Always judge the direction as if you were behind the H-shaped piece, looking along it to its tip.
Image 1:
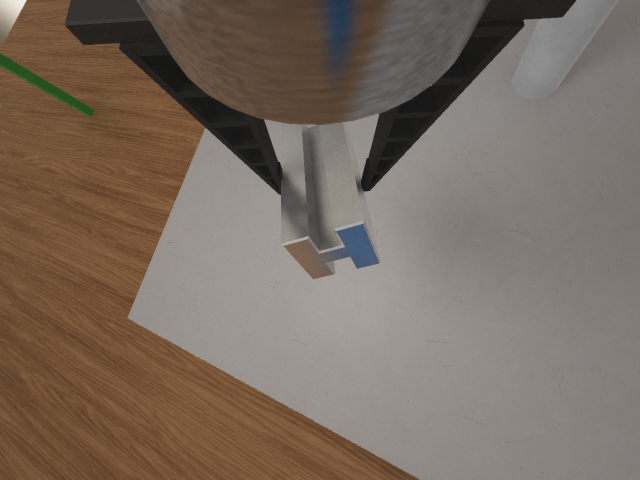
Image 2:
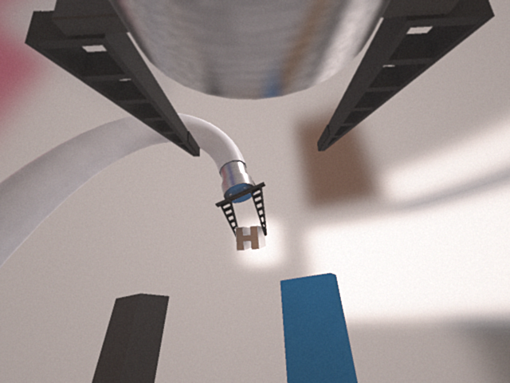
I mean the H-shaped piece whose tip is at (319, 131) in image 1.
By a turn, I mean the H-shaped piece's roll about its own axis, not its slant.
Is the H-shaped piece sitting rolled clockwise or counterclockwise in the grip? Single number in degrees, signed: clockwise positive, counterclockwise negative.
-18

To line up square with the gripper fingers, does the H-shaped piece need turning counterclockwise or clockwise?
Clockwise
